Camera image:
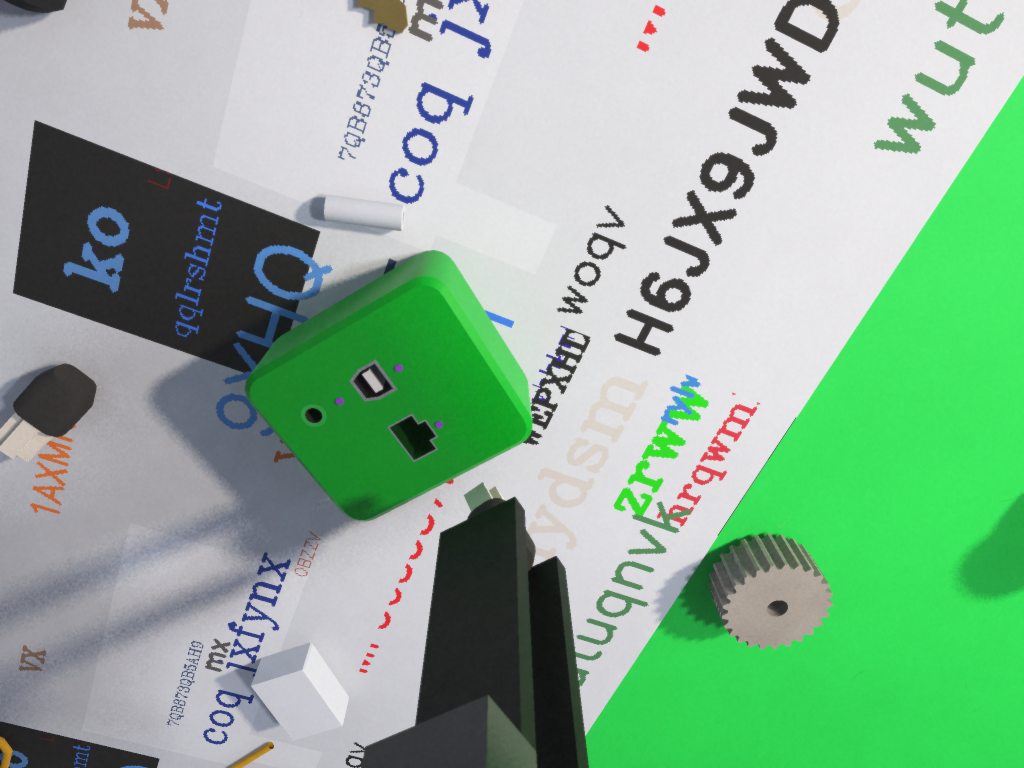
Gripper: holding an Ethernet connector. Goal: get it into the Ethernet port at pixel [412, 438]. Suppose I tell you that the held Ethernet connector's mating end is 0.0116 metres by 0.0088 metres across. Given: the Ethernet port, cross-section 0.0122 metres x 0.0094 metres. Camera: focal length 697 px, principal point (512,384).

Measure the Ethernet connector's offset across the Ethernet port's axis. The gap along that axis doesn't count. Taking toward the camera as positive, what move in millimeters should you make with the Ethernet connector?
18.2 mm
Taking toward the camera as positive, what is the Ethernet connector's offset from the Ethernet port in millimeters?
-18.2 mm
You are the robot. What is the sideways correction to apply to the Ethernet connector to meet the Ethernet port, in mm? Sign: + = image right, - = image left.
-21.6 mm
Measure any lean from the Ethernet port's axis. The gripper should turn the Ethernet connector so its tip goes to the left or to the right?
So the tip goes to the right.
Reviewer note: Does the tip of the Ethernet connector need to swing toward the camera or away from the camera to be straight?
The tip needs to swing 12° toward the camera.
